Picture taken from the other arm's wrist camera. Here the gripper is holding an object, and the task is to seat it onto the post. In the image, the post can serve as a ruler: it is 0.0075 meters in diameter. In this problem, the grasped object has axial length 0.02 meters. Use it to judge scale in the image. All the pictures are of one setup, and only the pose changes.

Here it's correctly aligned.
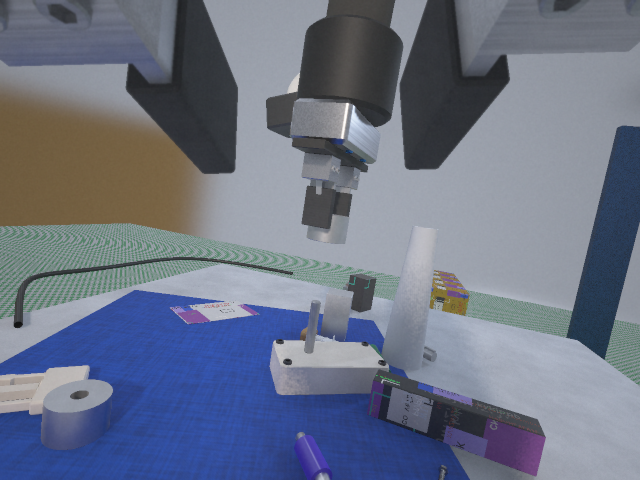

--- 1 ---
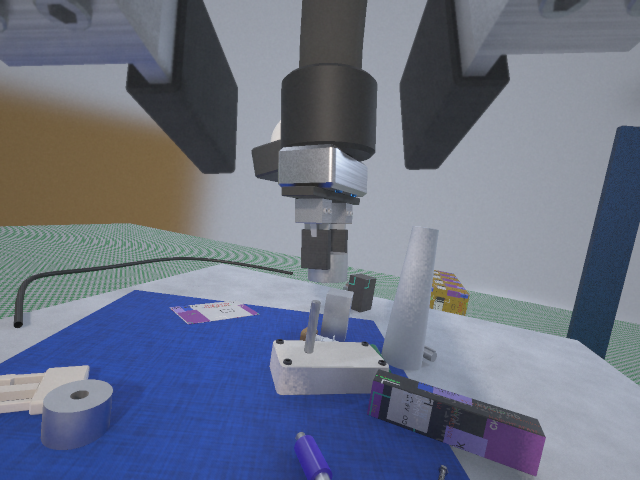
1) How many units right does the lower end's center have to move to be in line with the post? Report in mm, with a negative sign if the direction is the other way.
-6
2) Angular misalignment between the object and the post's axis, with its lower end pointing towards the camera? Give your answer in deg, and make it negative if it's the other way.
+3.1
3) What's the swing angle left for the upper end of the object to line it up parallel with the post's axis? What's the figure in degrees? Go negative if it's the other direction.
-7.7
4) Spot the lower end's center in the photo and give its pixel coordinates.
(327, 279)
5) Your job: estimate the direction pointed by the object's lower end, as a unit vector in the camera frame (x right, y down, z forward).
[-0.02, 1.00, 0.05]
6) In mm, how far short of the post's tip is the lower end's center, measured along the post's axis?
19 mm

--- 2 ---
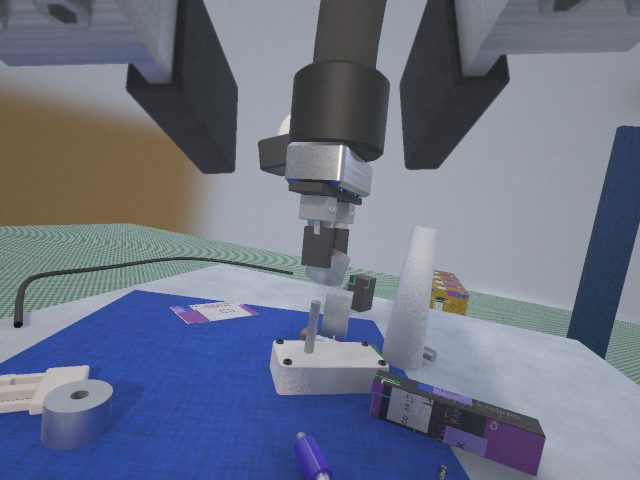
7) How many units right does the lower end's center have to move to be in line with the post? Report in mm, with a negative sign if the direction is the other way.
-2
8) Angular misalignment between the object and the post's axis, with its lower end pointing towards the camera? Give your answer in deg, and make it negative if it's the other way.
-7.7
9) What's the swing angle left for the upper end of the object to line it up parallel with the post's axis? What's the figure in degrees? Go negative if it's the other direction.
+9.0
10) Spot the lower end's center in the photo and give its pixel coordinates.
(323, 277)
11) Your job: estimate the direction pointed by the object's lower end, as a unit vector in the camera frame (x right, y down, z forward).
[-0.30, 0.92, 0.24]
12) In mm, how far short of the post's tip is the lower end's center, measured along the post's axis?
20 mm

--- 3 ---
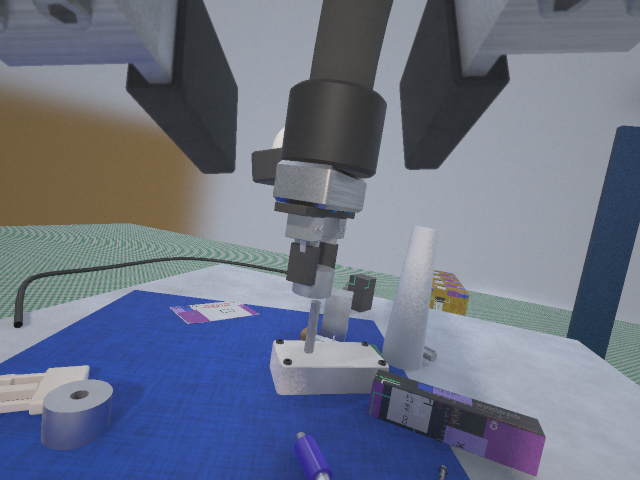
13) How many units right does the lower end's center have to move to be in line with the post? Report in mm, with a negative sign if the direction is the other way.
+5
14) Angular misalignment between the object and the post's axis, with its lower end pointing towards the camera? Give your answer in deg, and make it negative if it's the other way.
0.0
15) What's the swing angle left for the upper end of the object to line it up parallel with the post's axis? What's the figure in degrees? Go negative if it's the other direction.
0.0
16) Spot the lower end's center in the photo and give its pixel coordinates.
(311, 292)
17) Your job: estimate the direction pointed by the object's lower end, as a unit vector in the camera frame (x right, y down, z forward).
[-0.15, 0.98, 0.11]
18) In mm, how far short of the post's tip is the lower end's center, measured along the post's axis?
7 mm

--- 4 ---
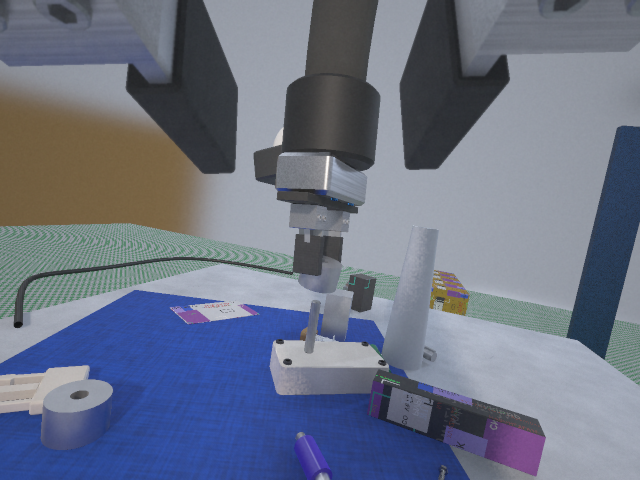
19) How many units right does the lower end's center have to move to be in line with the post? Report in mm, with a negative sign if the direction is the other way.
+2
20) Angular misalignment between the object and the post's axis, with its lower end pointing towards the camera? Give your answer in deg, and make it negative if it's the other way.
-6.6
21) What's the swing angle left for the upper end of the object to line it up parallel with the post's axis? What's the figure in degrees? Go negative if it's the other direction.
+5.8
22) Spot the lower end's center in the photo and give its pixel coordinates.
(316, 285)
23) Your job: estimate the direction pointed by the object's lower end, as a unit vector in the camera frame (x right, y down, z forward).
[-0.25, 0.94, 0.22]
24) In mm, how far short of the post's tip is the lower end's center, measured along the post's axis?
13 mm
